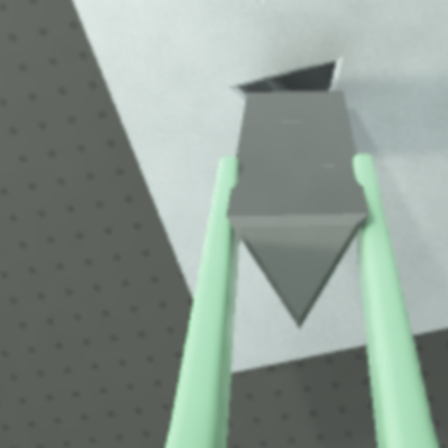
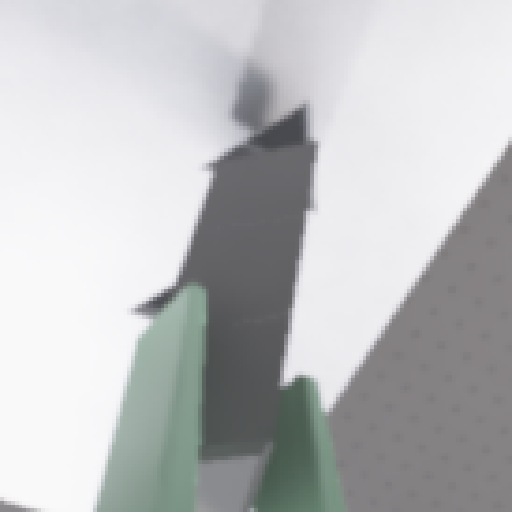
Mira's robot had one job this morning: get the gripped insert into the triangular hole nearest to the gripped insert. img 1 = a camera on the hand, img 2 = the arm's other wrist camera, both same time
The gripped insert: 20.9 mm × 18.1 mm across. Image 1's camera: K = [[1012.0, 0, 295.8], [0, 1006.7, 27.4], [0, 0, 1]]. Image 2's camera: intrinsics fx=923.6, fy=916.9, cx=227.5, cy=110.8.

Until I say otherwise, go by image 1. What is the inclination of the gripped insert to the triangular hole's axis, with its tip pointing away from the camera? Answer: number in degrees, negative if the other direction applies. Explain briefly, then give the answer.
Tip at (295, 117)
50 mm back along its center line: (297, 197)
If it were straight, that would be at (265, 234)
The difference has a component of 41.9 px closer to the camera
At about 5.15 px/mm, that's 41.9 / 5.15 = 8.1 mm
Its back end leans asin(8.1 / 50) = 9° that way, so its tip points farther from the camera
=> 9
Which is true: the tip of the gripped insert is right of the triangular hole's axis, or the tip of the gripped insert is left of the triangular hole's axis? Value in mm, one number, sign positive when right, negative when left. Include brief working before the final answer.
Tip at (295, 117), triangular hole at (295, 102)
Gap along the axis ≈ 6.7 mm
Pushed straight in, it lands at (298, 105)
Its miss has a component of 3.3 px right
Scale that way ≈ 4.47 px/mm
Offset = 3.3 / 4.47 = 0.7 mm
=> 0.7
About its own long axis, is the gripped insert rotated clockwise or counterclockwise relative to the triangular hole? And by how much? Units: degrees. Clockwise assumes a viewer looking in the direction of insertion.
clockwise, 17°
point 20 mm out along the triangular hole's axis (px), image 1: (285, 140)
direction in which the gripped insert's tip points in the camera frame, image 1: [-0.01, -0.19, 0.98]
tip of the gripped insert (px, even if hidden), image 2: (277, 174)
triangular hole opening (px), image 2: (275, 161)
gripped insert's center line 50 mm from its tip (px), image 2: (237, 352)
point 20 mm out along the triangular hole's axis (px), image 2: (282, 215)
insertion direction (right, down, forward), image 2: [-0.01, -0.44, 0.90]
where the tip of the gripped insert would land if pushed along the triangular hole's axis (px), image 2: (275, 157)
